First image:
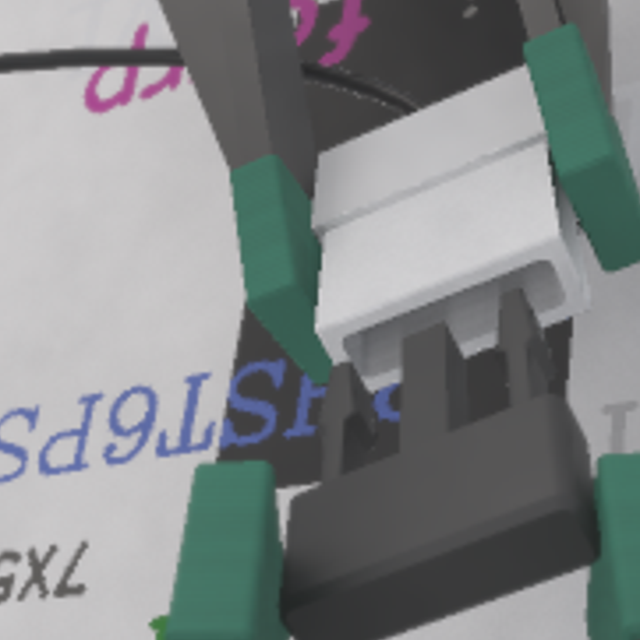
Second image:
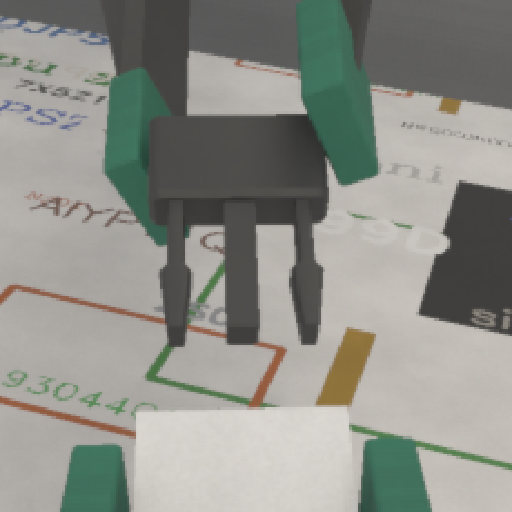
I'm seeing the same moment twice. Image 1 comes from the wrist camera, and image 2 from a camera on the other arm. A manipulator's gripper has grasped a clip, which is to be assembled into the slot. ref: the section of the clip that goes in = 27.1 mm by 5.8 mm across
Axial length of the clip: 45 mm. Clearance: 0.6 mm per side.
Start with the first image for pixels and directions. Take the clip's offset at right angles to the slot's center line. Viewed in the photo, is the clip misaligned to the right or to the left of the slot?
Left
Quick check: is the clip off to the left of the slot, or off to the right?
It's off to the left.
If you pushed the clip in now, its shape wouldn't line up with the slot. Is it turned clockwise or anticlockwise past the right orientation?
It's turned anticlockwise past it.
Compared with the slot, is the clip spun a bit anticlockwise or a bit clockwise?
anticlockwise
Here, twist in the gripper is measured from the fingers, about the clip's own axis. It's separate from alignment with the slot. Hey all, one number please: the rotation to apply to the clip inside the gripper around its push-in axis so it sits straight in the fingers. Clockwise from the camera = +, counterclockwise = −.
24°
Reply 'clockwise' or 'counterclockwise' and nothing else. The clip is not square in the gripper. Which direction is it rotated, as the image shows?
counterclockwise
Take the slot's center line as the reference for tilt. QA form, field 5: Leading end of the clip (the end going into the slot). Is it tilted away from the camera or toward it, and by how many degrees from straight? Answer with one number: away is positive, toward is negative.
2°
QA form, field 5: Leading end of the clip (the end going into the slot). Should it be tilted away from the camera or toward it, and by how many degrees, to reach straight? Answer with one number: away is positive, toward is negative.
-2°
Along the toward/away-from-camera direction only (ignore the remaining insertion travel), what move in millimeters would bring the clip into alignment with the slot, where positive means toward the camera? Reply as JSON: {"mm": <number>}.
{"mm": -5}
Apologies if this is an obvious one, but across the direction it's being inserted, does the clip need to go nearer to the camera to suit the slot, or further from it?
further
